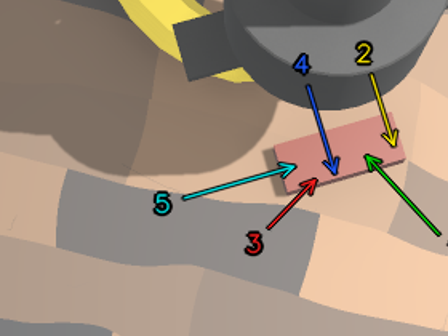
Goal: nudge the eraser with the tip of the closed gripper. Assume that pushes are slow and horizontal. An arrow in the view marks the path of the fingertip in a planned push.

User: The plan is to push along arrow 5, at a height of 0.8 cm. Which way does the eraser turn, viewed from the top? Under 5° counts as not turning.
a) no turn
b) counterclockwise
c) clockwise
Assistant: a
